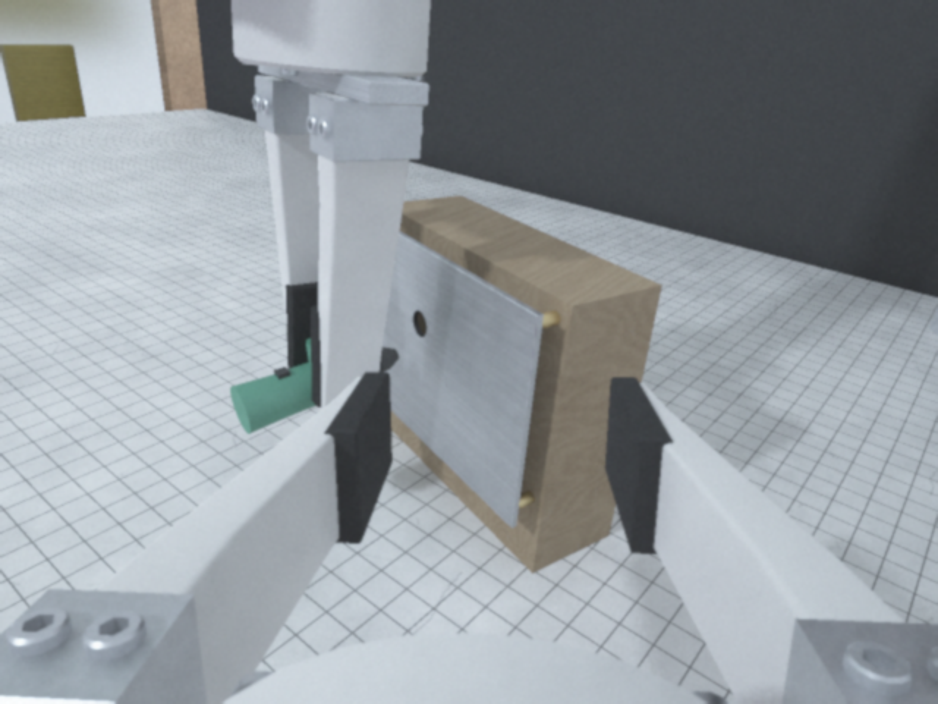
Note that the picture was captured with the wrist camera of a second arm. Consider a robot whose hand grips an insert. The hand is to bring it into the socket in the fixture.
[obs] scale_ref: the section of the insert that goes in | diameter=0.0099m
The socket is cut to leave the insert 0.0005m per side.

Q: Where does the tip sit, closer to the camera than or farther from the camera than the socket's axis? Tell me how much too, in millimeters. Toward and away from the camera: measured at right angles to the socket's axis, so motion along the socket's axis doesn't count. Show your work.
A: Tip at (396, 354), socket at (419, 323)
Gap along the axis ≈ 9.7 mm
Pushed straight in, it lands at (416, 349)
Its miss has a component of 8.8 px farther from the camera
Scale that way ≈ 1.16 px/mm
Offset = 8.8 / 1.16 = 7.6 mm
=> Farther, 7.6 mm

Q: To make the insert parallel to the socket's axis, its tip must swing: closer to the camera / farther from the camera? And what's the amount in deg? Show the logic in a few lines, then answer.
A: If it were straight, the insert would be seen about 64° from end-on
It's seen about 66° from end-on
Its tail end leans 66 - 64 = 2° farther from the camera, so its tip points closer to the camera
=> Farther, 2 deg

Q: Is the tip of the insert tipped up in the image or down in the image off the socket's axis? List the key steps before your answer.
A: Tip at (396, 354)
50 mm back along its center line: (279, 396)
If it were straight, that would be at (276, 383)
The difference has a component of 13.7 px down in the image
At about 2.72 px/mm, that's 13.7 / 2.72 = 5.0 mm
Its tail end leans asin(5.0 / 50) = 6° that way, so its tip points up in the image
=> Up

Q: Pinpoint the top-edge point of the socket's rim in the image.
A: (416, 310)
